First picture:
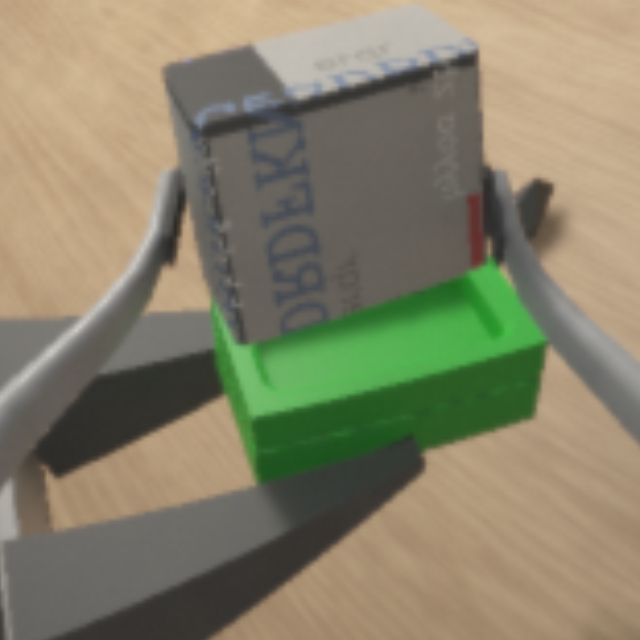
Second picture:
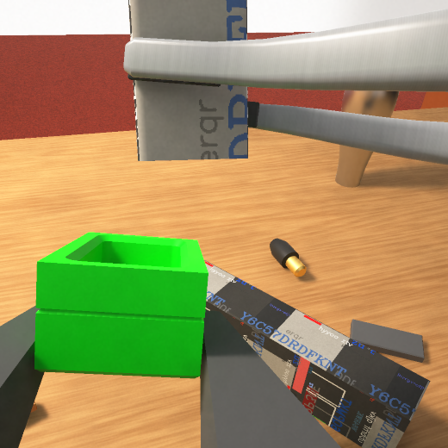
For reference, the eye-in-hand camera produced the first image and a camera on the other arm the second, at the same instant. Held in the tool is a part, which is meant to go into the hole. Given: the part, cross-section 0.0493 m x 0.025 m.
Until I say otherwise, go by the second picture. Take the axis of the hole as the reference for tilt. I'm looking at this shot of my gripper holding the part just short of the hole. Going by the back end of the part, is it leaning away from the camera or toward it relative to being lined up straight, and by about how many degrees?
Toward the camera, 3.6°
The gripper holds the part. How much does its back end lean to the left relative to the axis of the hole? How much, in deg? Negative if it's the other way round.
6.6
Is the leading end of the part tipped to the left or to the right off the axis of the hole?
Right
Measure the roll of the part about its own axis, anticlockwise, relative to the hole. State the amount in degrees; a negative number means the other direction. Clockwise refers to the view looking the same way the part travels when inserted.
3.8
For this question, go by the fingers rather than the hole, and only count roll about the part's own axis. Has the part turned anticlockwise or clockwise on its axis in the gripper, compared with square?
Anticlockwise
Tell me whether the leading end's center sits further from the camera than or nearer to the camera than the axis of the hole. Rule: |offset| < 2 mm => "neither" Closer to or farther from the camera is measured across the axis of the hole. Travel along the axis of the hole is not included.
Nearer
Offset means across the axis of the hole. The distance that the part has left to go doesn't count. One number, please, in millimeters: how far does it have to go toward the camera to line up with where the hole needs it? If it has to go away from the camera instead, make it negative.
-11 mm
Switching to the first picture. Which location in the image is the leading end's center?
x=343, y=270
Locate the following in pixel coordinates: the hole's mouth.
x=374, y=316
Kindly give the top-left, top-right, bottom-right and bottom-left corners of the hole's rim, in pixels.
x=242, y=300, x=459, y=252, x=509, y=328, x=274, y=388
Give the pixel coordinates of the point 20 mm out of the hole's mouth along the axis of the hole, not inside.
x=375, y=247
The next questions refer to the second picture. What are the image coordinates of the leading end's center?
x=185, y=157
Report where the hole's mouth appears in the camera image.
x=136, y=248
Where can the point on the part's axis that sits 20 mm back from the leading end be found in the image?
x=182, y=80
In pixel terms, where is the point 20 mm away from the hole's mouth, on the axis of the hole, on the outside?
x=140, y=181
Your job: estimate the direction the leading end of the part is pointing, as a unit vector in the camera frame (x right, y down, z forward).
[0.02, 0.97, 0.23]
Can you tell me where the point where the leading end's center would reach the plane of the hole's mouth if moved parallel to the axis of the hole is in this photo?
x=178, y=257
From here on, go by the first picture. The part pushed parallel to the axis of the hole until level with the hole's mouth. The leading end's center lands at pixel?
x=343, y=369
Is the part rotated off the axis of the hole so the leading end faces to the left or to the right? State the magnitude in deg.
Right, 5.8°
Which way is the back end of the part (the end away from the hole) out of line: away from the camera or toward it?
Away from the camera
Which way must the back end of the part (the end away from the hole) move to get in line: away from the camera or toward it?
Toward it
